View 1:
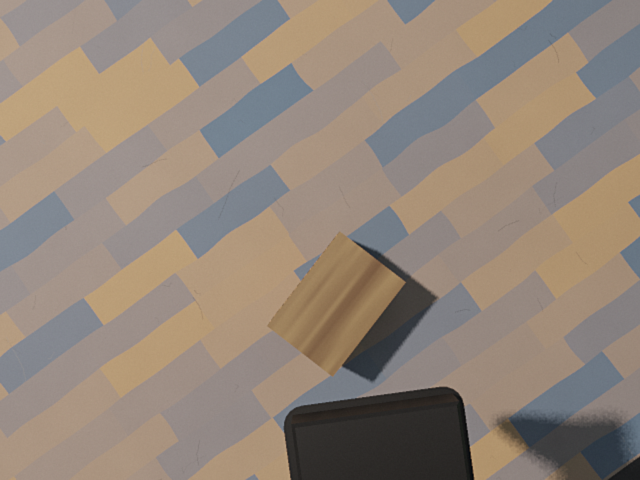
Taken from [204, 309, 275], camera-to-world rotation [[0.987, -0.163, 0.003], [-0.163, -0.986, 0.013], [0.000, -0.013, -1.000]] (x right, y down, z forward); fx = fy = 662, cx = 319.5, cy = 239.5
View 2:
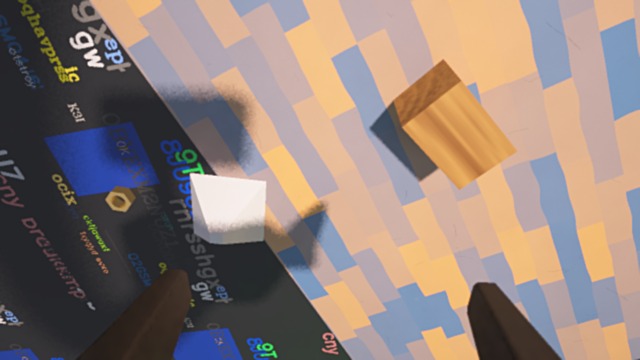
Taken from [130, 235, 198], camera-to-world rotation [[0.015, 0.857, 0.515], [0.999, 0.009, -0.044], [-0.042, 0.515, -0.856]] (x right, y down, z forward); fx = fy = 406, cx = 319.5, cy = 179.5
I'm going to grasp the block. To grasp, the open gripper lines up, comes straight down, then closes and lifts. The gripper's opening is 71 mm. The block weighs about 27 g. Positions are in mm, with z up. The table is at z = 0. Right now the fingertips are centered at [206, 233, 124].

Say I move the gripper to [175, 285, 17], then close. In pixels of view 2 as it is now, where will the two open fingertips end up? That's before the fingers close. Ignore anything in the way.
[373, 53] and [539, 57]

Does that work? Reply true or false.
false

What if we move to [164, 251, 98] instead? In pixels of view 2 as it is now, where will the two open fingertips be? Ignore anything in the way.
[261, 89] and [546, 96]
